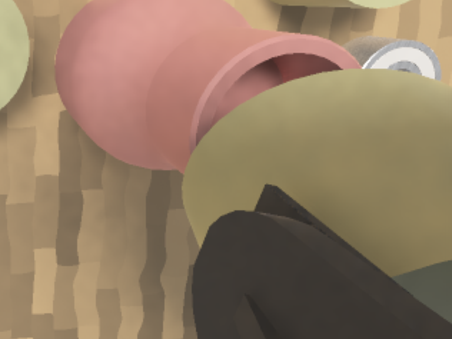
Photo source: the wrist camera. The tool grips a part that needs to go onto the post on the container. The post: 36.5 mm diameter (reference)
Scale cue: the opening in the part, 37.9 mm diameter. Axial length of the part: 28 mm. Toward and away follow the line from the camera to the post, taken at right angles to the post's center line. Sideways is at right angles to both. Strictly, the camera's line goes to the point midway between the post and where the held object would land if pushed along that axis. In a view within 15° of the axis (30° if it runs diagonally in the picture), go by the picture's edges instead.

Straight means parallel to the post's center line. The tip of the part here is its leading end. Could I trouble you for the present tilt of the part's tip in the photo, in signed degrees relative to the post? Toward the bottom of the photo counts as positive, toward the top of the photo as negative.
-19°

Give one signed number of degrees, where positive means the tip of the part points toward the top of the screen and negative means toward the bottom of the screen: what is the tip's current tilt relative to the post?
19

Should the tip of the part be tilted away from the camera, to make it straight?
No

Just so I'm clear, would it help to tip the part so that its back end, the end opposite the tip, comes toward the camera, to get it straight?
No

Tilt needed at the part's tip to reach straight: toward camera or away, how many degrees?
Toward, 6°

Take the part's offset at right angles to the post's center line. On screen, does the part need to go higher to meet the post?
Yes

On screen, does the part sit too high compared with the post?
No

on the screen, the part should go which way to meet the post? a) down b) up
b
